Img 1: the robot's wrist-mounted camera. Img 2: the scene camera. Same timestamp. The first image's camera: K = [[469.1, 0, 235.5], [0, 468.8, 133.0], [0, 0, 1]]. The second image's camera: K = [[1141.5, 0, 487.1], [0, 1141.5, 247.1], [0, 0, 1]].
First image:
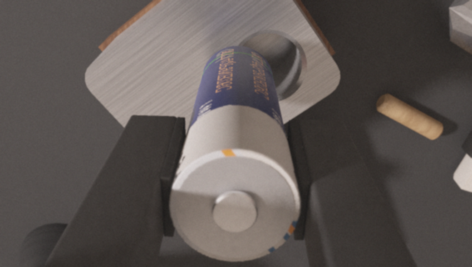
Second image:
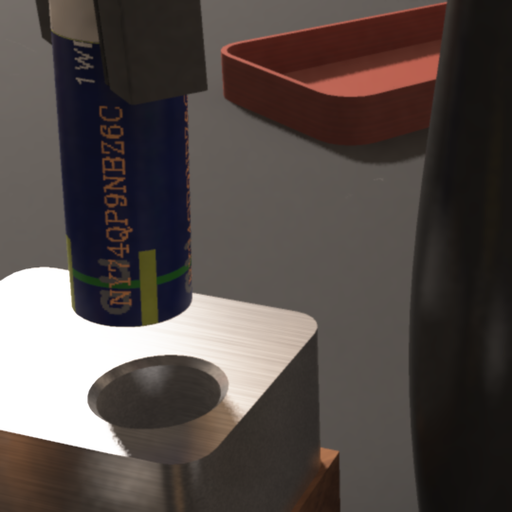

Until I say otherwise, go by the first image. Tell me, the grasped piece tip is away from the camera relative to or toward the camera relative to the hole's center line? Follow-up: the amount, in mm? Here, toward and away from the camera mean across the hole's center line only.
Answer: 1.2 mm toward

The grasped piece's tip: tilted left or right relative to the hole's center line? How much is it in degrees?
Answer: 0°

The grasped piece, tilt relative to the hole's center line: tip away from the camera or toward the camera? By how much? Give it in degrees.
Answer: 3° away
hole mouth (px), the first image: [268, 67]
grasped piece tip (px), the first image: [237, 80]
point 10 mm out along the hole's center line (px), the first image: [270, 78]
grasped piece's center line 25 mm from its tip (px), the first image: [236, 110]
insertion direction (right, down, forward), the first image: [0.01, -0.44, 0.90]
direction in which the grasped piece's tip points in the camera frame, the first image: [0.01, -0.40, 0.92]
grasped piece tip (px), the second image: [132, 301]
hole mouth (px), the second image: [158, 389]
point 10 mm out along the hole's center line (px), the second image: [154, 341]
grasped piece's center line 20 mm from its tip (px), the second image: [127, 199]
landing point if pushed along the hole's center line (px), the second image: [139, 365]
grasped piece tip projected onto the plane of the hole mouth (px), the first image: [237, 66]

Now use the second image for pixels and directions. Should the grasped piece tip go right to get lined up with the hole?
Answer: yes
